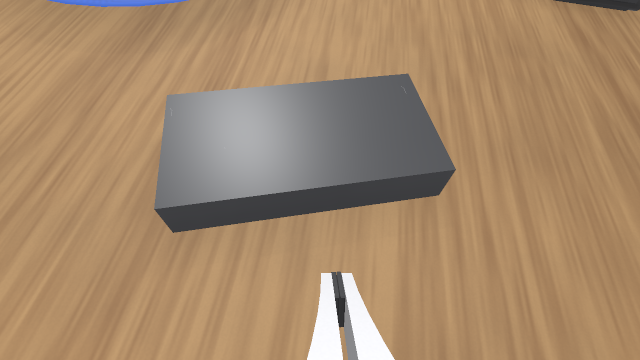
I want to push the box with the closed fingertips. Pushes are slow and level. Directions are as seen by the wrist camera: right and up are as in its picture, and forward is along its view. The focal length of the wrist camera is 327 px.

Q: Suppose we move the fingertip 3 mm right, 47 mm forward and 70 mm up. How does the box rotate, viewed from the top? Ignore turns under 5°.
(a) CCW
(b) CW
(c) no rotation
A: a

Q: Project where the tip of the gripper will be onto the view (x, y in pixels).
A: [337, 108]

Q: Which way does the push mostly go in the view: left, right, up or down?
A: up

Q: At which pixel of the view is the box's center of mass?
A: [302, 145]

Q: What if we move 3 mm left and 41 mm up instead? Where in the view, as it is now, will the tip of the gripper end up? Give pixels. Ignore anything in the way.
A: [327, 165]
